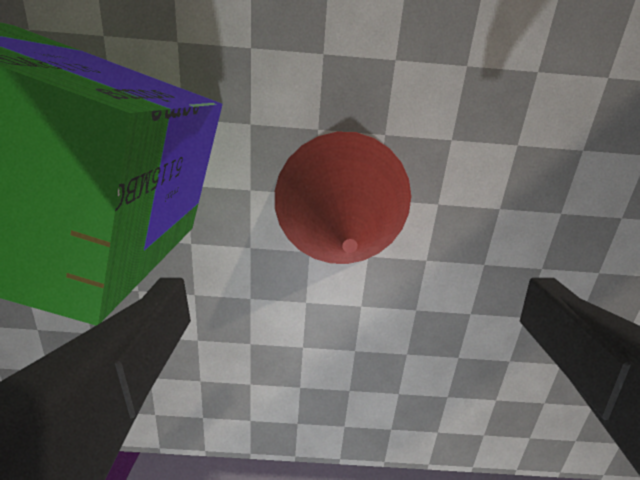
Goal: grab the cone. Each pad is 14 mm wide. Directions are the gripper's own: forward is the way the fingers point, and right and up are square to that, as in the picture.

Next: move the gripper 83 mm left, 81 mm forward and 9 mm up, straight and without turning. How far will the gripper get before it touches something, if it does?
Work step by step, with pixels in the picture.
Path of the gripper's tip: [355, 300] to [184, 203]
Height above the table: 105 mm to 23 mm
After 25 mm, a finger hits the box at [28, 302].
Answer: About 25 mm

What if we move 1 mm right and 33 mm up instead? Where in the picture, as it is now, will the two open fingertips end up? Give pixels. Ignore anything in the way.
[176, 200] and [553, 199]

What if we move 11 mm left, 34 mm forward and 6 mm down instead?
[192, 268] and [451, 268]

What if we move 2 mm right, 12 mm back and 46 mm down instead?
[200, 436] and [519, 438]

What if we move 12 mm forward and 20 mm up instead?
[191, 227] and [518, 227]

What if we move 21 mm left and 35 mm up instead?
[96, 194] and [473, 193]

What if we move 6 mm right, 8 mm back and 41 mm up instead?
[178, 180] and [600, 179]
